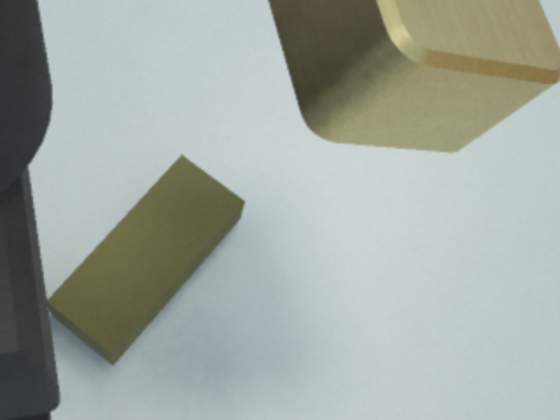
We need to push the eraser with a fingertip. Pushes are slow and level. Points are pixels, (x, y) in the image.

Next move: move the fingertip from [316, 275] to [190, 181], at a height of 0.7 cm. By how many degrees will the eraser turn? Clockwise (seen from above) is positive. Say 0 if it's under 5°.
-42
